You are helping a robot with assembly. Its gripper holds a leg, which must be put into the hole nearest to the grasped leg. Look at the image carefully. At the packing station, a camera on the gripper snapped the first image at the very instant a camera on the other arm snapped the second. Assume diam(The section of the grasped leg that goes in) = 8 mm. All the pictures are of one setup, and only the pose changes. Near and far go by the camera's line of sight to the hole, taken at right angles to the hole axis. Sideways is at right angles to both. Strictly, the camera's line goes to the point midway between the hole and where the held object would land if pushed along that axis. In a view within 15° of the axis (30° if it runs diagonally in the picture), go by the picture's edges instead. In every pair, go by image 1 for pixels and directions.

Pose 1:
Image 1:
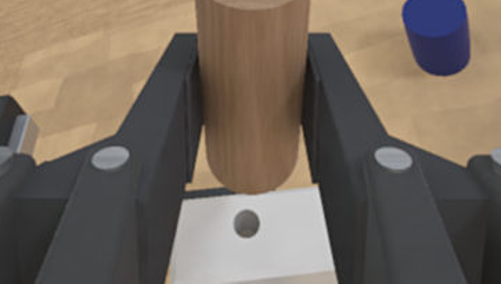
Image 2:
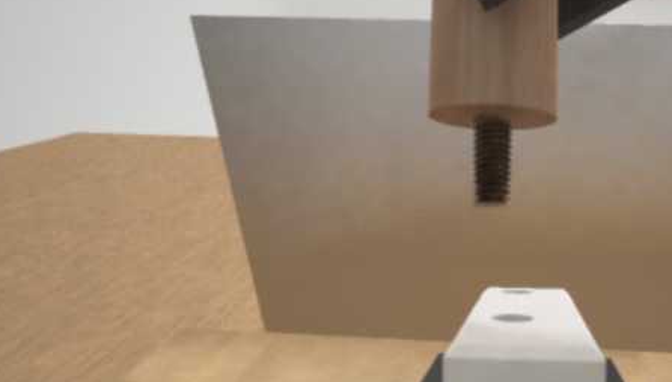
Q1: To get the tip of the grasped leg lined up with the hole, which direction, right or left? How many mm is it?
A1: Left, 2 mm
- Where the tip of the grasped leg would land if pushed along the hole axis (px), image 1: (251, 207)

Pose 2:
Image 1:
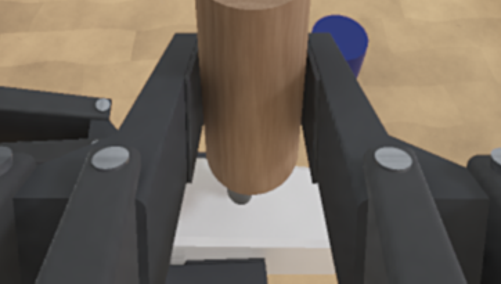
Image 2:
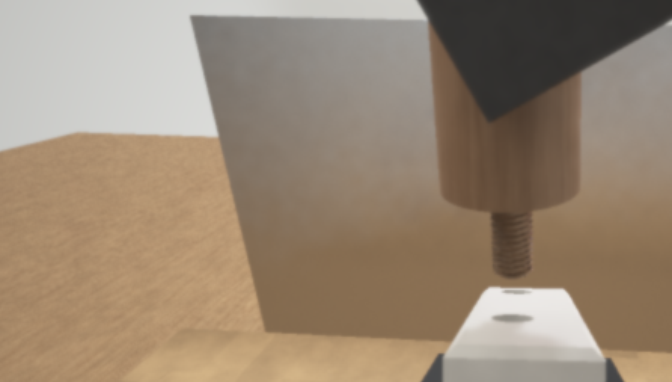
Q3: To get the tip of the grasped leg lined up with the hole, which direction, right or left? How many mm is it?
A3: 0 mm
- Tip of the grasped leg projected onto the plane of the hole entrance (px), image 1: (239, 189)
